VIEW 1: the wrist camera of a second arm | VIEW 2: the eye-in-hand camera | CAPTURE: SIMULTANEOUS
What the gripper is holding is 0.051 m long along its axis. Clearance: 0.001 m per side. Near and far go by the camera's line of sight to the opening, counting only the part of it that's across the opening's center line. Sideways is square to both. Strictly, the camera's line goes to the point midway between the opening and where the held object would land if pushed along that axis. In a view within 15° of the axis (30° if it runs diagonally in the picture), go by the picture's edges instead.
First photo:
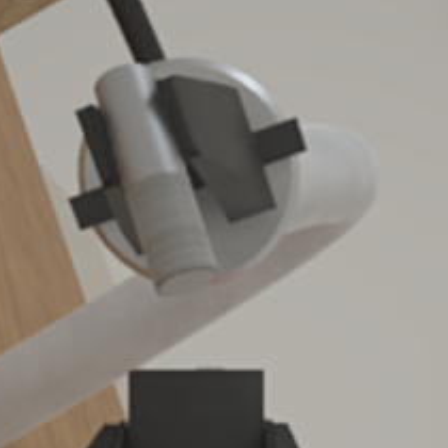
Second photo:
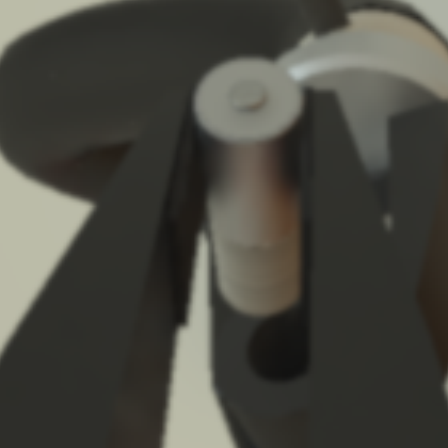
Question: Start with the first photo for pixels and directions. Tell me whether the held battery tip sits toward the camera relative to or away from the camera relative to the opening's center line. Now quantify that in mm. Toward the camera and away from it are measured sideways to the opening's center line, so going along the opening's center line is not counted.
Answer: Away, 0.4 mm
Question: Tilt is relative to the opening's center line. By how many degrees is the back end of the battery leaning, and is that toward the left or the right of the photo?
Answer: 16°, toward the left.
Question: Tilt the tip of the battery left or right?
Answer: Left
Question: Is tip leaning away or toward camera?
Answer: toward
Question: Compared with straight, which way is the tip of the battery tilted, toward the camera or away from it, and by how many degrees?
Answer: Toward the camera, 14°
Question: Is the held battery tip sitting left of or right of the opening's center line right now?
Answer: Left
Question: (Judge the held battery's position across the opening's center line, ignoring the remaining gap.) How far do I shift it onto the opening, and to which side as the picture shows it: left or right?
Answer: 1.7 mm to the right
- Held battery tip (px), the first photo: (187, 283)
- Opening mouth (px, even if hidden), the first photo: (196, 369)
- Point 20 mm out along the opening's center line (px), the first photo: (195, 276)
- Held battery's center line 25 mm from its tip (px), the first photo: (155, 180)
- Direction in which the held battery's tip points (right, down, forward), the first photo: [0.31, 0.93, -0.18]
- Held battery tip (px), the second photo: (262, 277)
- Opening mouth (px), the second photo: (289, 342)
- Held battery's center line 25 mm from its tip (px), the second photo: (256, 197)
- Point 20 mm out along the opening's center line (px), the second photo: (249, 274)
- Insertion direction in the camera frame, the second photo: [0.28, 0.70, 0.65]
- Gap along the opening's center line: 18.6 mm
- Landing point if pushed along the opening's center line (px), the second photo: (298, 341)
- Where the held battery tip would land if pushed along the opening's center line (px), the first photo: (188, 369)
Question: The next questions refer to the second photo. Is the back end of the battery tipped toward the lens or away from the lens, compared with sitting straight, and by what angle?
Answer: Toward the lens, 18°
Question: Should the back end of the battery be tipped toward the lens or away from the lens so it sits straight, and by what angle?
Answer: Away from the lens, 18°
